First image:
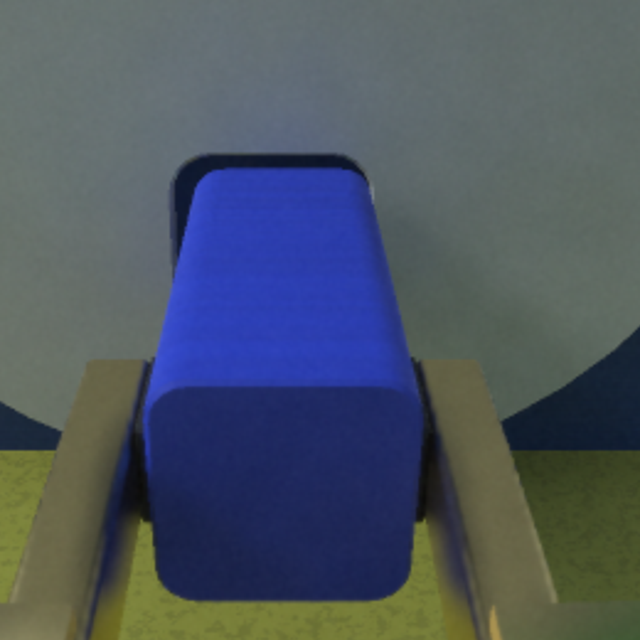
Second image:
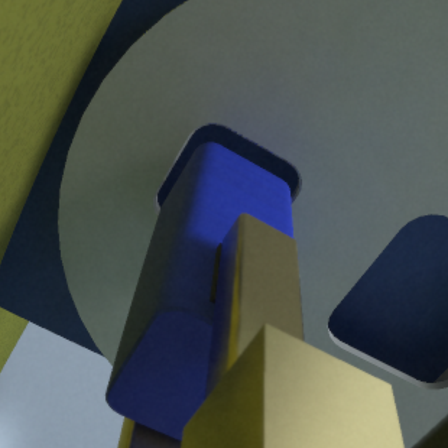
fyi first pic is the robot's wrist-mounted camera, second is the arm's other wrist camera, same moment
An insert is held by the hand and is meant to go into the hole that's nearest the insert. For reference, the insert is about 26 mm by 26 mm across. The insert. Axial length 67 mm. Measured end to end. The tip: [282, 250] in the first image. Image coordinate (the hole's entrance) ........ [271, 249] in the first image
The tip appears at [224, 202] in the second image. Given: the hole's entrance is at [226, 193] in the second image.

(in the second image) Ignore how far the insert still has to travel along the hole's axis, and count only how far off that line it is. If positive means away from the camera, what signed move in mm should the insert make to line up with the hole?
-1.7 mm
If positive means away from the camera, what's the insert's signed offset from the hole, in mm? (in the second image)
+1.7 mm
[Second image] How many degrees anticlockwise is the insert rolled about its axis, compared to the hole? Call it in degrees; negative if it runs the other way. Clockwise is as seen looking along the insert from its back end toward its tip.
0
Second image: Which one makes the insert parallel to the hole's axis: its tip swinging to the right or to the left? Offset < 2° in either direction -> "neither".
neither
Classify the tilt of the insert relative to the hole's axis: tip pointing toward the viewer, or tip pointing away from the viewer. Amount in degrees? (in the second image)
0°
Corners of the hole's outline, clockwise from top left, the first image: [170, 156], [371, 156], [365, 336], [178, 336]
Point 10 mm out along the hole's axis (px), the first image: [270, 273]
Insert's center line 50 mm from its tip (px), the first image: [283, 413]
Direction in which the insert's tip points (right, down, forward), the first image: [0.00, -0.52, 0.86]
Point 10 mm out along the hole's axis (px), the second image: [223, 211]
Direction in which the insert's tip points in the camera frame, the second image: [0.00, -0.58, 0.81]
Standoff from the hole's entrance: 1.7 mm
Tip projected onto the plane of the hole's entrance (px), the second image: [224, 199]
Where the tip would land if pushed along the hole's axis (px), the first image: [282, 246]
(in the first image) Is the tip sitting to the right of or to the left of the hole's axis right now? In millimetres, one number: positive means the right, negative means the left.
1.7
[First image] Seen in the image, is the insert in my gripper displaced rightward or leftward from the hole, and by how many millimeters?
Rightward, 1.7 mm
